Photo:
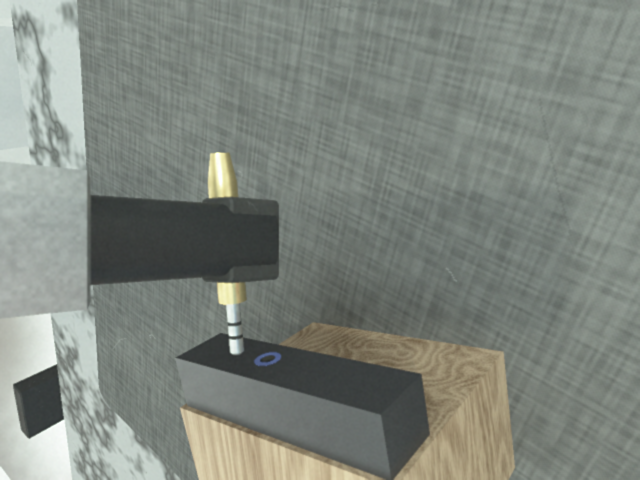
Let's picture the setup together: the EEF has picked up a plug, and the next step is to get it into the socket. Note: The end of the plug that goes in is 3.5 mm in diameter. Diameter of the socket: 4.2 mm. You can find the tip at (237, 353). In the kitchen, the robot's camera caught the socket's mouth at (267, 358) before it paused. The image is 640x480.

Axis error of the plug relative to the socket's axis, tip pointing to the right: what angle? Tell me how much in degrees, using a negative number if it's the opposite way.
-7
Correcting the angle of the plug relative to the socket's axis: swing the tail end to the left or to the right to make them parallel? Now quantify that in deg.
7° left
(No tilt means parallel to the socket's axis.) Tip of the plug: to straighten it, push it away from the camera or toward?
Away
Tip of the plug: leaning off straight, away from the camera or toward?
Toward
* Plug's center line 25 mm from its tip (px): (229, 258)
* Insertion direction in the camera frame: [0.17, 0.96, 0.22]
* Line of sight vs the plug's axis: 70°
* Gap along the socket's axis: 3.8 mm
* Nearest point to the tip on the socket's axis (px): (264, 345)
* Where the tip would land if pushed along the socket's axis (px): (240, 366)
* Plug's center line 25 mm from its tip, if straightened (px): (216, 261)
